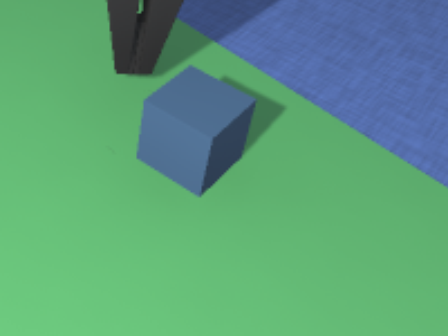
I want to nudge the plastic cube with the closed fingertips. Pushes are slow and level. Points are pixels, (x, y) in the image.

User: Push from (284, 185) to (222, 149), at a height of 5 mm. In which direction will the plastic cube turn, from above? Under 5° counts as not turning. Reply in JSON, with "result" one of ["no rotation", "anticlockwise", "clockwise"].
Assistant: {"result": "anticlockwise"}

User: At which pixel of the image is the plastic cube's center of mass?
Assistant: (194, 129)
